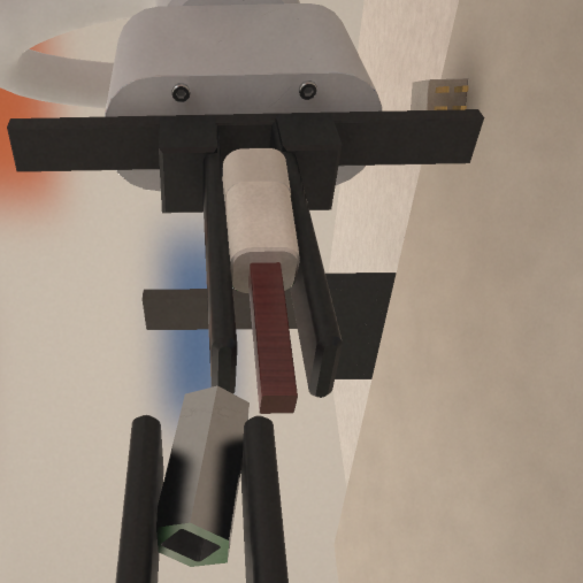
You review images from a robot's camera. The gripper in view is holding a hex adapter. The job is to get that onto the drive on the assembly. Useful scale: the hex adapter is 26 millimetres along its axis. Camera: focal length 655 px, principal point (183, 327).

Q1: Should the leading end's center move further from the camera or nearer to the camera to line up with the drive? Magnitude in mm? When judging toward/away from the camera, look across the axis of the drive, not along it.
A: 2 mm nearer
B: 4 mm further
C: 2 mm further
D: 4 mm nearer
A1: B

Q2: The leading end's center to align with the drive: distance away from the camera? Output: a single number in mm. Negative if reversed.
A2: +4

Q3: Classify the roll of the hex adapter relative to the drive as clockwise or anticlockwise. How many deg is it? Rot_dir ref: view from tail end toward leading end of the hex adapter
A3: clockwise, 29 degrees

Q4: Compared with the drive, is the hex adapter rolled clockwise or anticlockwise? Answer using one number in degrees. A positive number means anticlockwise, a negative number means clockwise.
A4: -29

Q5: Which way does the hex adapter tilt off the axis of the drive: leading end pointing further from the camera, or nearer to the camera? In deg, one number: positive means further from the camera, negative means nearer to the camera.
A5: +11

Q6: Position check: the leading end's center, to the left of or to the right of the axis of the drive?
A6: left

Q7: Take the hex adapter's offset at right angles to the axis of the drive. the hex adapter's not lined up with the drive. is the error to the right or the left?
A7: to the left

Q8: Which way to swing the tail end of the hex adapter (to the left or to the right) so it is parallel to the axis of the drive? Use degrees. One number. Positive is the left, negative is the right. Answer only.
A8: -10

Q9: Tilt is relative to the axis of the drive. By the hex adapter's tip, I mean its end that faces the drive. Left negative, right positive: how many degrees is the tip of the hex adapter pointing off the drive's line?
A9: 10°
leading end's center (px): (216, 409)
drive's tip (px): (278, 404)
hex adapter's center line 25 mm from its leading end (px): (191, 540)
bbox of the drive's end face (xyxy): [259, 395, 298, 413]
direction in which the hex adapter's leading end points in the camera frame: [0.18, -0.67, 0.72]
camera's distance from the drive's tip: 11.9 cm
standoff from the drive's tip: 3 mm
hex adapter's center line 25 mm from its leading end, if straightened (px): (223, 555)
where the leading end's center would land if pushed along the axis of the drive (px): (216, 396)
